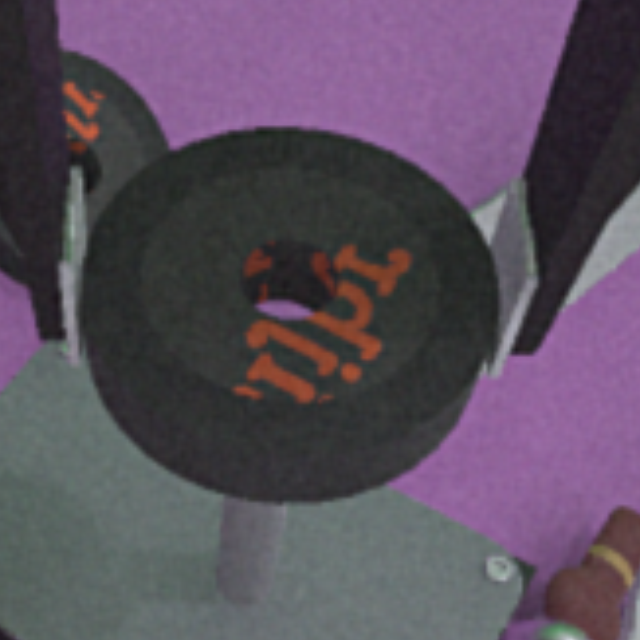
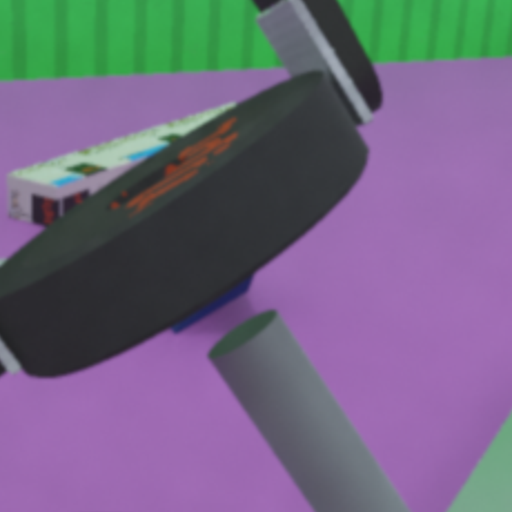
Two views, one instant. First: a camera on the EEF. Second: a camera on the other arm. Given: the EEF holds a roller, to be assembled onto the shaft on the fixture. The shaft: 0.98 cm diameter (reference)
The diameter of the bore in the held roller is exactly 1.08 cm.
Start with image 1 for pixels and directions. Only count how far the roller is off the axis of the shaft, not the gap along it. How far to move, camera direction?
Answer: 3.9 mm away from the camera.
